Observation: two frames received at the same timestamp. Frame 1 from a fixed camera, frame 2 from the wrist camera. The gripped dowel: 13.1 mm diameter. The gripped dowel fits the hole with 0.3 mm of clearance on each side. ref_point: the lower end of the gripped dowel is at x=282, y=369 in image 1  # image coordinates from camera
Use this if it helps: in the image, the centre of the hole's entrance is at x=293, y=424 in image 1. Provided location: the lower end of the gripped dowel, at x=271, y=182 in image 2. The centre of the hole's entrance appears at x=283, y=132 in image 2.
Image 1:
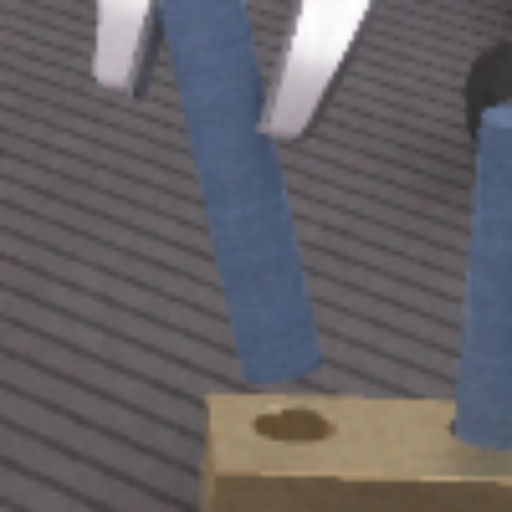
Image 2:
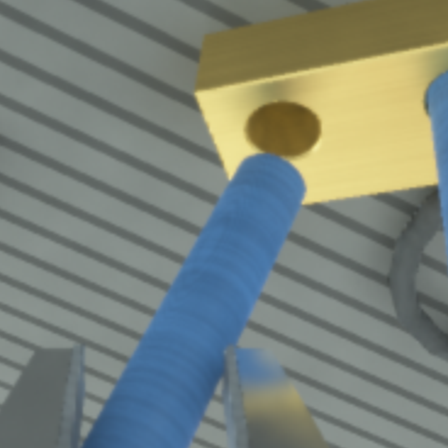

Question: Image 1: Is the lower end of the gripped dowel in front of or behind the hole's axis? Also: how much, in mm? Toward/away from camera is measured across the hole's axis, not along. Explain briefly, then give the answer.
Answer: Image 1: tip at x=282, y=369, hole at x=293, y=424
Image 2: tip at x=271, y=182, hole at x=283, y=132
Let g be the gap along the axis, d the offset away from image 1's camera, and s the offset to the right in image 1
s ≈ -2.4 mm
In image 1 it looks 8.7 mm out along the axis: 0.92 g + 0.39 d = 8.7
In image 2 it looks 9.1 mm out along the axis: 0.65 g - 0.75 d - 0.16 s = 9.1
Solving: g = 10.5 mm, d = -2.5 mm
Answer: 2.5 mm in front
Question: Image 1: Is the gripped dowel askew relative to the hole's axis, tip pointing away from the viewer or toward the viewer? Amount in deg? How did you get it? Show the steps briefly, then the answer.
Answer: If it were straight, the gripped dowel would be seen about 68° from end-on
It's seen about 73° from end-on
Its back end leans 73 - 68 = 5° away from the viewer, so its tip points toward the viewer
Answer: 5 deg toward
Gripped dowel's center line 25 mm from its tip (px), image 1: x=250, y=222
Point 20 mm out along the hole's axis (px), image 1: x=301, y=310
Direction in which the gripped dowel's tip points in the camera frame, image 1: [0.21, 0.94, 0.26]
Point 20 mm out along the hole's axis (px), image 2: x=279, y=207
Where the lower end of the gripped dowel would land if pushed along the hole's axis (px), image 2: x=273, y=143
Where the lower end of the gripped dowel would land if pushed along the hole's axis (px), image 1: x=278, y=429
